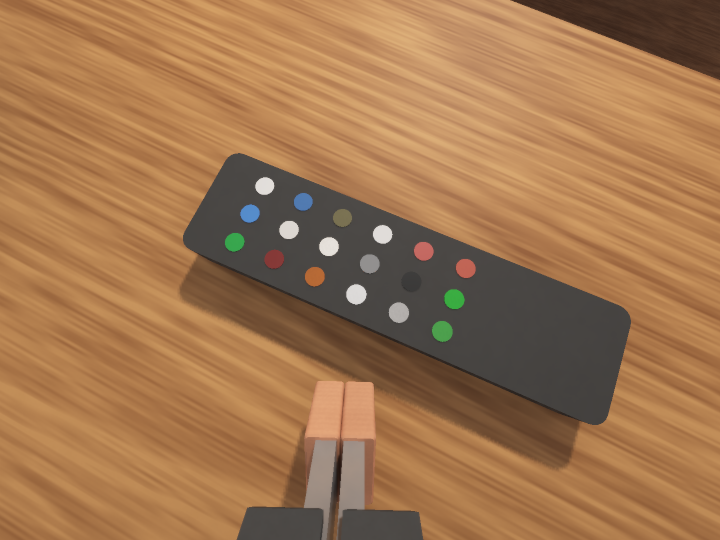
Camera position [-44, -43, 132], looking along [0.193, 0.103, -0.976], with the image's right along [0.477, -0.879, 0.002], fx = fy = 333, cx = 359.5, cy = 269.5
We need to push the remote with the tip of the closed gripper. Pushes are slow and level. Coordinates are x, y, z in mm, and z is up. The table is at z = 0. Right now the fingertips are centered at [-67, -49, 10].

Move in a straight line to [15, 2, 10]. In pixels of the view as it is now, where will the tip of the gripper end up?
[331, 157]

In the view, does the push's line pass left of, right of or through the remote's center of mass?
Left of it

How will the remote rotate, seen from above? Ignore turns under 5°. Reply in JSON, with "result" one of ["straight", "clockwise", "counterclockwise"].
{"result": "clockwise"}
